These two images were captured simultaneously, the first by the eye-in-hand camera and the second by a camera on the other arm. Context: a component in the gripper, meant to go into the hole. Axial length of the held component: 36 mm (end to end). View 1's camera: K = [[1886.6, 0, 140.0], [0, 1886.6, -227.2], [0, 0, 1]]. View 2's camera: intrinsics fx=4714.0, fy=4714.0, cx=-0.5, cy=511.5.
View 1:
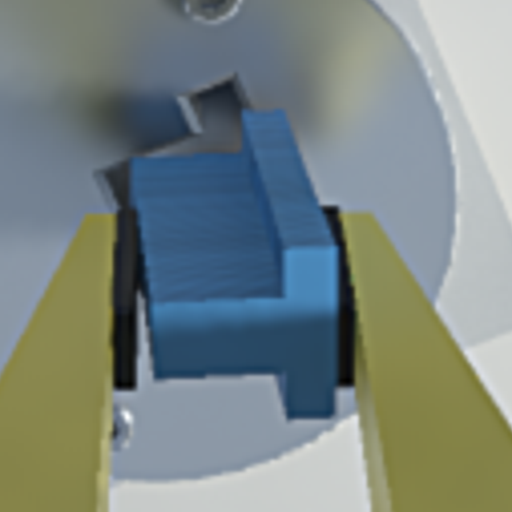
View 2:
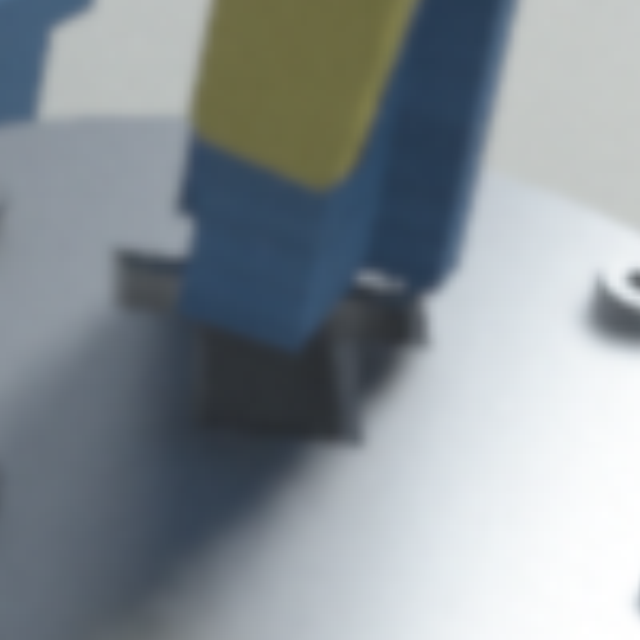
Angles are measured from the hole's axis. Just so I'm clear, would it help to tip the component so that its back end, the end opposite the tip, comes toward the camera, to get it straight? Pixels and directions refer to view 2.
Yes
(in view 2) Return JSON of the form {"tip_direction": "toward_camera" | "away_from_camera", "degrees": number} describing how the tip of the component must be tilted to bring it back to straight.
{"tip_direction": "away_from_camera", "degrees": 4}
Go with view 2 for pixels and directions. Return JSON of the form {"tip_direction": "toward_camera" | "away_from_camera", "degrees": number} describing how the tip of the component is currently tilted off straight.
{"tip_direction": "toward_camera", "degrees": 4}
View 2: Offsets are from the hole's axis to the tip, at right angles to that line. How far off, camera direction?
2.1 mm too far from the camera.
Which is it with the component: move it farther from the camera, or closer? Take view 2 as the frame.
Move it closer to the camera, 2.1 mm.
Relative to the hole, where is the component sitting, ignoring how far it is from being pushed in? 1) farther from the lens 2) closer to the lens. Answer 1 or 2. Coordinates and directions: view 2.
1
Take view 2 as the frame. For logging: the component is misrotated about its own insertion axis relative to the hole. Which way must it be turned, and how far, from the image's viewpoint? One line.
counterclockwise 22 degrees
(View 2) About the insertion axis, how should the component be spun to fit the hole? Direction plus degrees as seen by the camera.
CCW 22°
